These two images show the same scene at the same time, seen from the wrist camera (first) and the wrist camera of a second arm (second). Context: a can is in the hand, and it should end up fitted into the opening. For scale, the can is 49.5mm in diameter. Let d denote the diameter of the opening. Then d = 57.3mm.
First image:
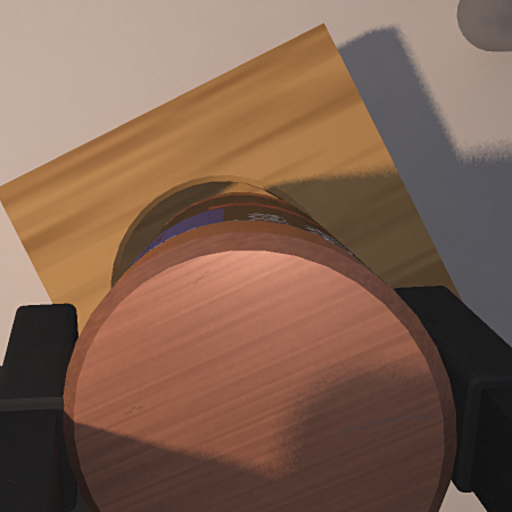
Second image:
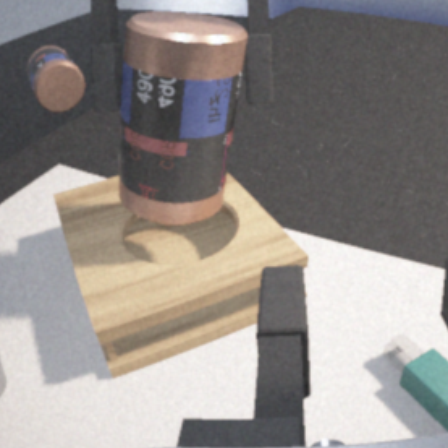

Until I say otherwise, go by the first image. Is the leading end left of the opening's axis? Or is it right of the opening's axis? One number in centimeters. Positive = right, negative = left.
+0.1
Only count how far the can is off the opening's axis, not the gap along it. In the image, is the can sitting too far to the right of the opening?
Yes
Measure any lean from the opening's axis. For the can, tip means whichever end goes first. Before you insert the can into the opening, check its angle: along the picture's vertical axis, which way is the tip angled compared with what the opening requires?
Up
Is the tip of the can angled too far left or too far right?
Too far right
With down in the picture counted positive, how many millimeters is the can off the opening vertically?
-2 mm
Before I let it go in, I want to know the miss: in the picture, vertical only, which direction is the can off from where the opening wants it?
Up
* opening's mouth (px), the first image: [224, 288]
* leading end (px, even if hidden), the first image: [241, 293]
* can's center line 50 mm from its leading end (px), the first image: [245, 355]
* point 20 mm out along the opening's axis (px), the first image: [237, 302]
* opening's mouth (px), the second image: [178, 224]
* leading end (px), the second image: [171, 197]
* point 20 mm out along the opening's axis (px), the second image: [173, 189]
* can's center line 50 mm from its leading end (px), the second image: [179, 96]
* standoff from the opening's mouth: 1.7 cm
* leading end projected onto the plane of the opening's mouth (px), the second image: [175, 226]
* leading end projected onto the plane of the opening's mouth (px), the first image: [229, 282]
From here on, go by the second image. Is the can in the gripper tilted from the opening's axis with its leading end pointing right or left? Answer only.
left
